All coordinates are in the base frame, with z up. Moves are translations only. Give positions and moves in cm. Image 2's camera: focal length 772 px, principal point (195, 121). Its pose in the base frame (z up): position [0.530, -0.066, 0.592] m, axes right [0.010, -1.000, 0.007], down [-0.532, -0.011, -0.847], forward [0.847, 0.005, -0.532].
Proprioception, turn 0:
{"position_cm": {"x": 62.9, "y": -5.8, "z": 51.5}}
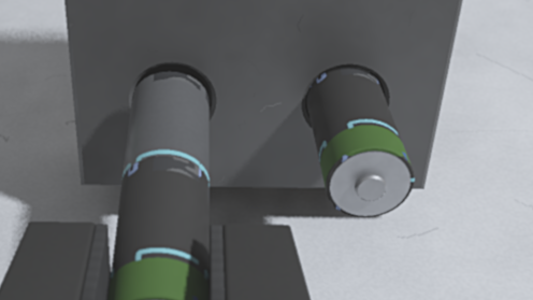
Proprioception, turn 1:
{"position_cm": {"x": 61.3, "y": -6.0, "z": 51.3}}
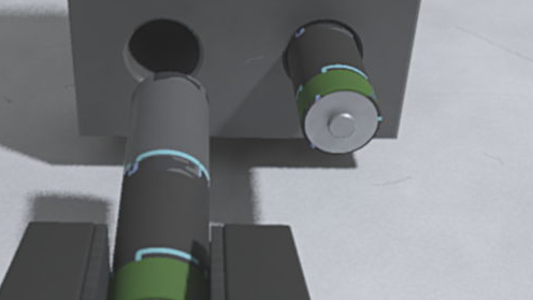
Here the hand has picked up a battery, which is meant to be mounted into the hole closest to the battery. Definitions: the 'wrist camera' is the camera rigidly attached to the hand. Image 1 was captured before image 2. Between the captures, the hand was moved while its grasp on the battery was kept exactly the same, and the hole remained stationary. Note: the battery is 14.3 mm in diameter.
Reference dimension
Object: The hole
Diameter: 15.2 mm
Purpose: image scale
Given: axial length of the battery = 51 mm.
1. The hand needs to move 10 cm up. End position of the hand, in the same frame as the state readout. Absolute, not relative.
{"x": 61.3, "y": -6.0, "z": 61.3}
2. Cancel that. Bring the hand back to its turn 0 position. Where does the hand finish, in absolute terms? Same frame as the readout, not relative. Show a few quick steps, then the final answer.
Now at {"x": 61.3, "y": -6.0, "z": 51.3}
Move by {"x": 1.6, "y": 0.2, "z": 0.2}
x: 61.3 + 1.6 = 62.9
y: -6.0 + 0.2 = -5.8
z: 51.3 + 0.2 = 51.5
So: {"x": 62.9, "y": -5.8, "z": 51.5}
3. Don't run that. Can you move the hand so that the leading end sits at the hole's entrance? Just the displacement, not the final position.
{"x": 1.9, "y": 0.2, "z": 0.0}
